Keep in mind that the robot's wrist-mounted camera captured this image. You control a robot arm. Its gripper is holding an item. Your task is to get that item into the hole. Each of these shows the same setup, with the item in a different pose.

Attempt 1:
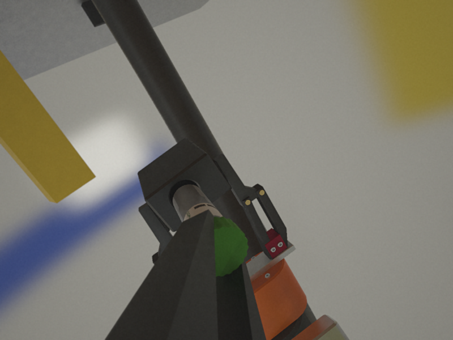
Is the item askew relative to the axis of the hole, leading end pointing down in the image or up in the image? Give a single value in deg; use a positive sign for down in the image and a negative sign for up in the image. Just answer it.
0
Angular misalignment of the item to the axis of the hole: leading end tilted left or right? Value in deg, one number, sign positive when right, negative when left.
0
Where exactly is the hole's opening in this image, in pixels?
(185, 194)
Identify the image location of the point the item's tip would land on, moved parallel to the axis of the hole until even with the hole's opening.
(185, 194)
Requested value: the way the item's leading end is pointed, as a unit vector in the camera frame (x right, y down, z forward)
[-0.35, -0.27, 0.90]

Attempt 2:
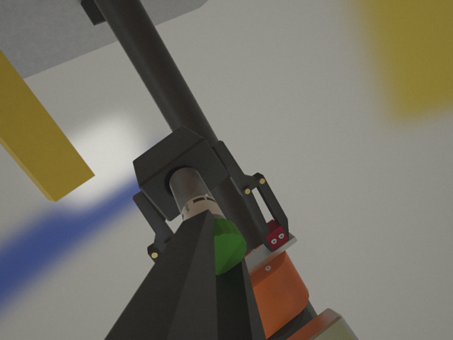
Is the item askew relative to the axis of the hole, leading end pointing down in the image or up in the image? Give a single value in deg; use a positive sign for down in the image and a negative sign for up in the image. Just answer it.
-13
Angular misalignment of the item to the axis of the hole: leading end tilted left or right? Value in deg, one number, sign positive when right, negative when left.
-1
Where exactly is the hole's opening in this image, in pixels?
(181, 181)
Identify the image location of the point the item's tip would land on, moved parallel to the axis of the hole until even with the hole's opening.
(184, 179)
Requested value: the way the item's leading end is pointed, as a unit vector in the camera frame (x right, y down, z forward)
[-0.36, -0.47, 0.81]

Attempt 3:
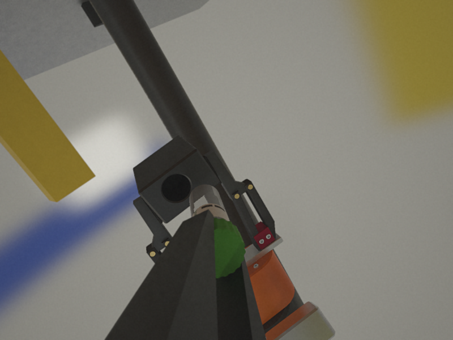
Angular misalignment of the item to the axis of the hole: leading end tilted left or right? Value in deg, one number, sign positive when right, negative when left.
11
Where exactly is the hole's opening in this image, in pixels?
(176, 188)
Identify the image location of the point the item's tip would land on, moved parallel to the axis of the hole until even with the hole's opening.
(195, 187)
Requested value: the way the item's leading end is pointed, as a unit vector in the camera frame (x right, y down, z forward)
[-0.16, -0.28, 0.95]

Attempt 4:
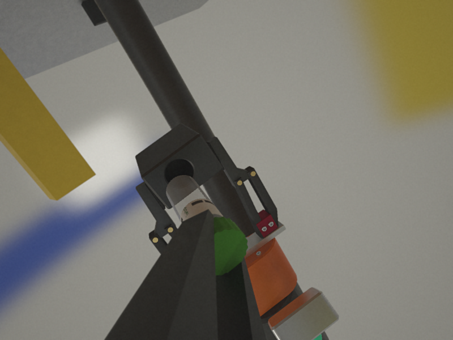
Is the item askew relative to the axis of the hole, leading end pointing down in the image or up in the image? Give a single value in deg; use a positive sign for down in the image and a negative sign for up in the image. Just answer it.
-7
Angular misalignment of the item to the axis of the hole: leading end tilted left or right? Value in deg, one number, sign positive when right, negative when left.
-4
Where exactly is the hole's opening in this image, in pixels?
(179, 173)
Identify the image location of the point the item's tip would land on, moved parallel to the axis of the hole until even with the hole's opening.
(174, 177)
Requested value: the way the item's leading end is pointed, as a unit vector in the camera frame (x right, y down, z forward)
[-0.41, -0.38, 0.83]

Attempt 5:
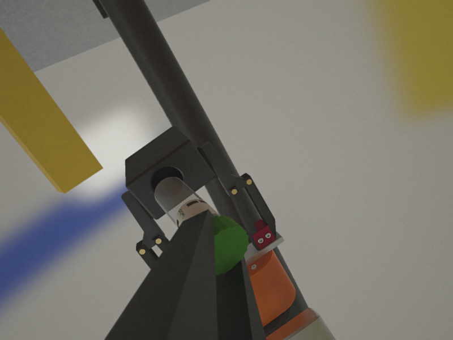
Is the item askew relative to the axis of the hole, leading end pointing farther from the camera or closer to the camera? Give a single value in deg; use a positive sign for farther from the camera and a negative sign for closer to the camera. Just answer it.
-9
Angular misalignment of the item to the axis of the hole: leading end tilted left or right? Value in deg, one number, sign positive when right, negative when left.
-12
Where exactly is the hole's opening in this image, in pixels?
(167, 182)
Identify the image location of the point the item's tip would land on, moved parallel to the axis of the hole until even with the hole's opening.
(166, 184)
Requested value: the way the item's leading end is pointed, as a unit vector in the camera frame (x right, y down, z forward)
[-0.54, -0.35, 0.77]

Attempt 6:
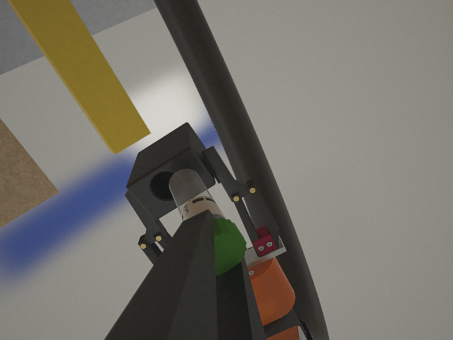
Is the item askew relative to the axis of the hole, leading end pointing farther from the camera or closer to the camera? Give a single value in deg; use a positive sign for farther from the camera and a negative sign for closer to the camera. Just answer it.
-3
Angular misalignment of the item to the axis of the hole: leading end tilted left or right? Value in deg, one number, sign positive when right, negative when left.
-14
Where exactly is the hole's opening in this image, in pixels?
(166, 186)
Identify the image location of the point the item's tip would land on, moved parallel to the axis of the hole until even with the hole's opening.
(184, 175)
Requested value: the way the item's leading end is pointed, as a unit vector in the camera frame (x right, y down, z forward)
[-0.37, -0.46, 0.81]

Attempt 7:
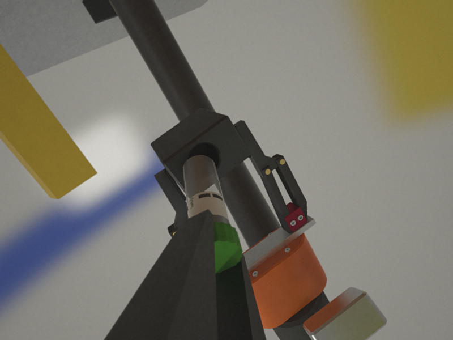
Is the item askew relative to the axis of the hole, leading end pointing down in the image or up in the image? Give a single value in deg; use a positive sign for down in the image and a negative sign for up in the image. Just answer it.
-22
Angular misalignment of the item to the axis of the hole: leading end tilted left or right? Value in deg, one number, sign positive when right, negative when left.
8
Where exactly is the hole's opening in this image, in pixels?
(204, 159)
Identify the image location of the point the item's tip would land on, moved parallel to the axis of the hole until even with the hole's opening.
(197, 165)
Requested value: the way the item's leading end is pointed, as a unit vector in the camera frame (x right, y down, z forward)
[-0.19, -0.62, 0.76]
